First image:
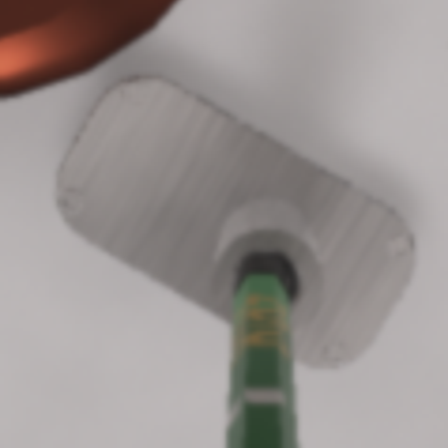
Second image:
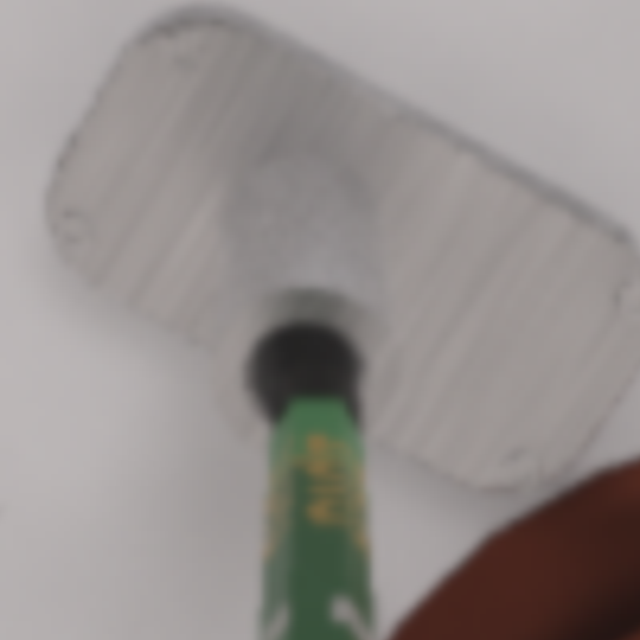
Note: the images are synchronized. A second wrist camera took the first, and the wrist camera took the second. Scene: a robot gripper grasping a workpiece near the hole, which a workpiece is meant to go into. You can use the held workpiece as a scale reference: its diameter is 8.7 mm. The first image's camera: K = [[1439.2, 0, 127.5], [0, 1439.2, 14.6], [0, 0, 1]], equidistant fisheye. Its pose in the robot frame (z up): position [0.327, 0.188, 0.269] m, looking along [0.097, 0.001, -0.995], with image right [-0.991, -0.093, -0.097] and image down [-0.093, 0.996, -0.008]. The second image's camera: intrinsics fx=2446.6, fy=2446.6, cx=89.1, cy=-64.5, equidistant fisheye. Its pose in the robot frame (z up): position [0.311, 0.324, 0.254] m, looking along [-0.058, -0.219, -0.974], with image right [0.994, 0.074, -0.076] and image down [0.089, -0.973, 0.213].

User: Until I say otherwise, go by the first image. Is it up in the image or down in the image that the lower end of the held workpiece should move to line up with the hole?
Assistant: down

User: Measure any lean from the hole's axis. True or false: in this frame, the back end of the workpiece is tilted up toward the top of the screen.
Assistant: False

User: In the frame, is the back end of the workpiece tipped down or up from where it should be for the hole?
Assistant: down
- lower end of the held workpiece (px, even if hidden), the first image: (261, 276)
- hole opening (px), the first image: (267, 284)
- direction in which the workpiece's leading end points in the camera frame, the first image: [0.09, -0.10, 0.99]
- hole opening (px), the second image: (305, 377)
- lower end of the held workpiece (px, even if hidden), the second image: (316, 400)
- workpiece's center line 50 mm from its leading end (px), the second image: (317, 581)
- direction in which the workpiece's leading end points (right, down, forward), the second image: [0.09, -0.10, 0.99]
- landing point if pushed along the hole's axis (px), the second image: (315, 392)
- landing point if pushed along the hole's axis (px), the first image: (261, 274)

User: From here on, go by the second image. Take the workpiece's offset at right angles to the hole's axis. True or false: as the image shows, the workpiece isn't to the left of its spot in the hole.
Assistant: True

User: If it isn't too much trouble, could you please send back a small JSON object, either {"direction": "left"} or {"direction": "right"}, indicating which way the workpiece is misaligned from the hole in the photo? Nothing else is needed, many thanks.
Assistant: {"direction": "right"}
